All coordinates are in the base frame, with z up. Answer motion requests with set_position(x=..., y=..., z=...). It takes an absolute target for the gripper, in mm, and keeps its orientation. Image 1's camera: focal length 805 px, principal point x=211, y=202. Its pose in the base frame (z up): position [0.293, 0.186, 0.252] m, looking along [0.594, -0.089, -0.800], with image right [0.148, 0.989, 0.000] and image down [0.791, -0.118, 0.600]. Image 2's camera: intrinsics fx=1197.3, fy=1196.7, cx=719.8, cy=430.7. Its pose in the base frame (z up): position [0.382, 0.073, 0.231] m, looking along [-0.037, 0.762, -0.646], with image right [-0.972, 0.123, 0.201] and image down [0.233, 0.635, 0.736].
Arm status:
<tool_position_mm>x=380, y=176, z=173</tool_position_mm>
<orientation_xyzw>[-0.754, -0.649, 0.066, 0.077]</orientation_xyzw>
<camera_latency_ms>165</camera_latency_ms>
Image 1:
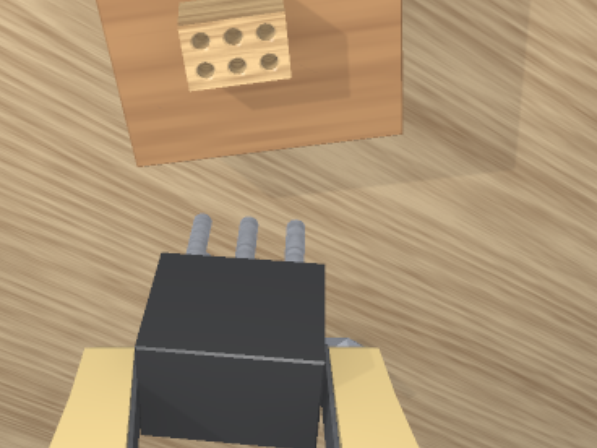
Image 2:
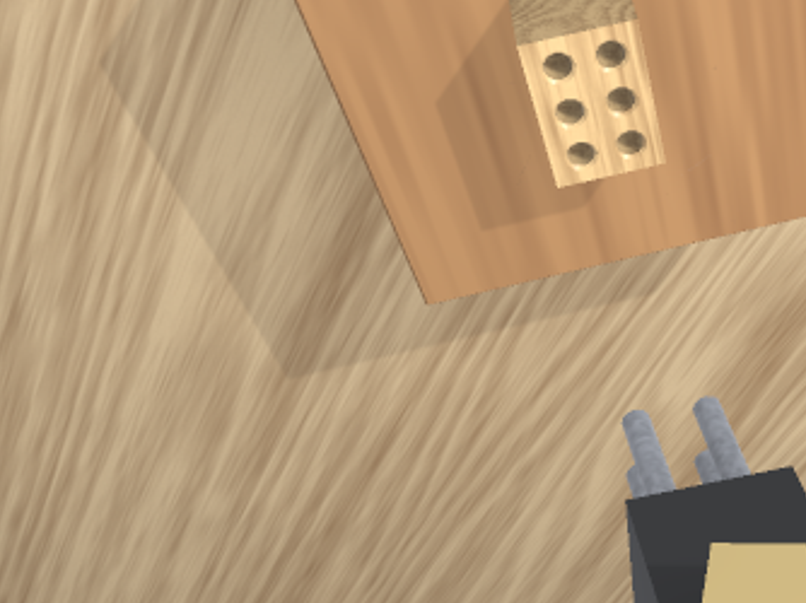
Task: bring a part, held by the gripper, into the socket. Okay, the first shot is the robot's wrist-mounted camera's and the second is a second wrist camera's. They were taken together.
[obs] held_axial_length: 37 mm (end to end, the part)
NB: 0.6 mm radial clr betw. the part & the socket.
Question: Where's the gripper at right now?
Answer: x=380, y=176, z=173

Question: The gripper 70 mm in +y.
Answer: set_position(x=380, y=246, z=173)

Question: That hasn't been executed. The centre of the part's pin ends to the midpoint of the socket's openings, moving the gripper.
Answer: set_position(x=379, y=176, z=101)
